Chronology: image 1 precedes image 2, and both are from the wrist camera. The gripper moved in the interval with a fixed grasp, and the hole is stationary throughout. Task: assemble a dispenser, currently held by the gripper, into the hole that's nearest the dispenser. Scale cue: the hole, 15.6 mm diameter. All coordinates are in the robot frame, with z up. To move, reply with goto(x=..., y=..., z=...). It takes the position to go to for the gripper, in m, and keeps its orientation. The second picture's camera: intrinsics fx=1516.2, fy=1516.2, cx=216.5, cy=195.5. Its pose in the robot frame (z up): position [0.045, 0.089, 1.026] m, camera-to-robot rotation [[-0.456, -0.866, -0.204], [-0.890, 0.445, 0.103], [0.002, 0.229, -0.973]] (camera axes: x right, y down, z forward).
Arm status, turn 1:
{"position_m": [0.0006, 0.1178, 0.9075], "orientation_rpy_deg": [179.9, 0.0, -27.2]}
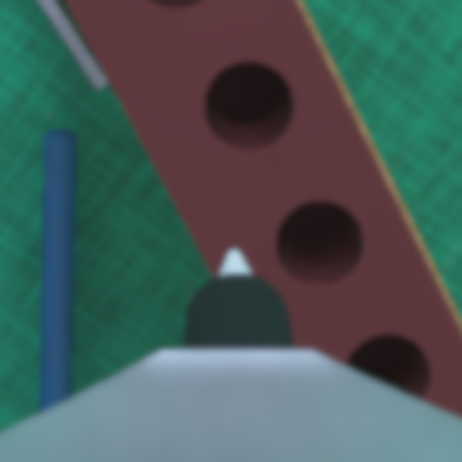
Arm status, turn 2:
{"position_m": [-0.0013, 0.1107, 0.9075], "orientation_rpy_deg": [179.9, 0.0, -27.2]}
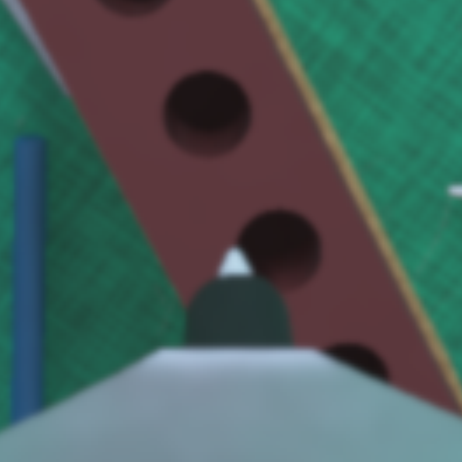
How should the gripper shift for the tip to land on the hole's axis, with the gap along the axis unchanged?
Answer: goto(x=0.0045, y=0.1119, z=0.9075)
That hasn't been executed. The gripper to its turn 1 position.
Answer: goto(x=0.0006, y=0.1178, z=0.9075)
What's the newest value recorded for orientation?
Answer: [179.9, 0.0, -27.2]
